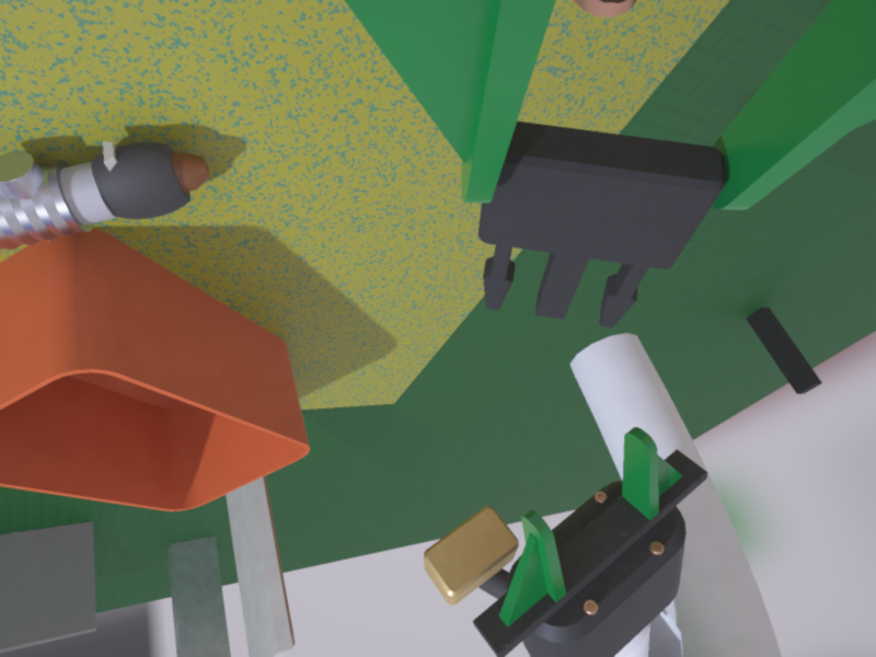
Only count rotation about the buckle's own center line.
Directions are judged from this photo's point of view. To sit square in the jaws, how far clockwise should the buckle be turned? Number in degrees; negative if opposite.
-10

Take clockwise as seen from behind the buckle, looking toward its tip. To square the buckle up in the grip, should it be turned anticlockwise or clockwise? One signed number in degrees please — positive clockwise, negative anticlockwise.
-10
